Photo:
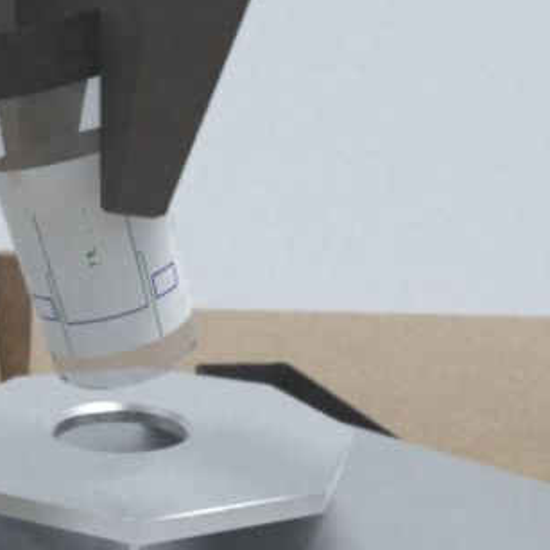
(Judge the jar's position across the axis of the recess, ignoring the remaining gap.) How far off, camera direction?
22.5 mm too close to the camera.

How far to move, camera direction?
22.5 mm away from the camera.

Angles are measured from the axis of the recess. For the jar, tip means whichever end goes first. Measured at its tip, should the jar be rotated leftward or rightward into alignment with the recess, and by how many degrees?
Leftward, 15.2°

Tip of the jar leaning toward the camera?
No

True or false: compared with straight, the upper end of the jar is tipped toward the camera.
True

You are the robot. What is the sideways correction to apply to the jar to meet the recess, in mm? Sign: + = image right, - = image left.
-1.8 mm

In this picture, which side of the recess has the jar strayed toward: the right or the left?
It has strayed toward the right.

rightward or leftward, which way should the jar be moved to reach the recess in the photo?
leftward
